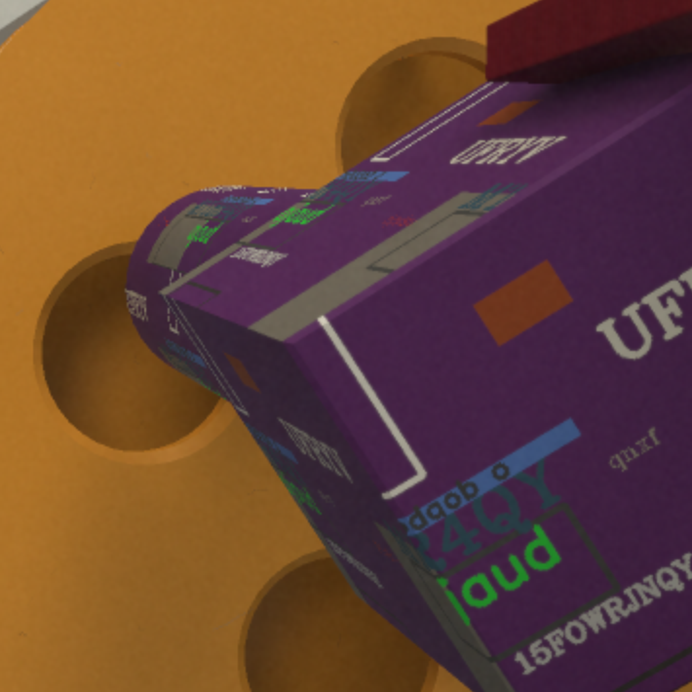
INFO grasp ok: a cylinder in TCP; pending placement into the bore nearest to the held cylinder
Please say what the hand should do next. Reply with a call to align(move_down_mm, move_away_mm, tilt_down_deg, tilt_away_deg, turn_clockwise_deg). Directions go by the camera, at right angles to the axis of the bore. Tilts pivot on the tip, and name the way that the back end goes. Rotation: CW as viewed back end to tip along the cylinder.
align(10.2, -8.1, -7, 7, 0)
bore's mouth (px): [144, 352]
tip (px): [225, 284]
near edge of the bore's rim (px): [44, 360]
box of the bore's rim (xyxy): [44, 252, 242, 452]
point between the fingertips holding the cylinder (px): [534, 377]
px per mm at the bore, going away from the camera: 5.8
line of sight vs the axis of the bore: 18 degrees
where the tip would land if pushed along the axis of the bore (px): [185, 289]
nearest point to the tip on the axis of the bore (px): [180, 352]
